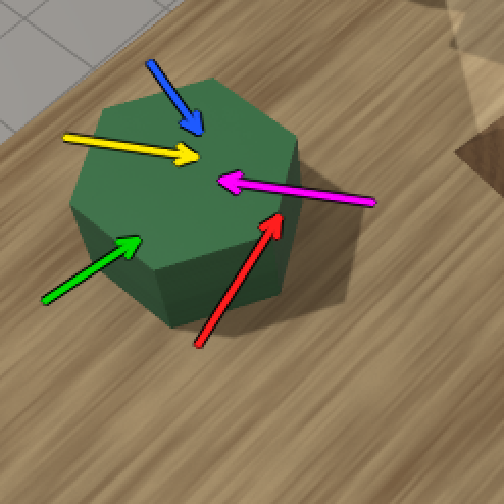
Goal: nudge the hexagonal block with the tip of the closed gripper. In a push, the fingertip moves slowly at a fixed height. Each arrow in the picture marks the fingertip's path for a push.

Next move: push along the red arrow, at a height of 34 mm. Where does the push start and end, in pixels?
From [198, 344] to [278, 218]

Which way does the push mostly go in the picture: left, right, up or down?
up

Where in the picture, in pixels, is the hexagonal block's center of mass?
[192, 202]

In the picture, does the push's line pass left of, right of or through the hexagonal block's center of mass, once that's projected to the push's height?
Right of it

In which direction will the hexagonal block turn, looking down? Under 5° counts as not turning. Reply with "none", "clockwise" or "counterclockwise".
counterclockwise
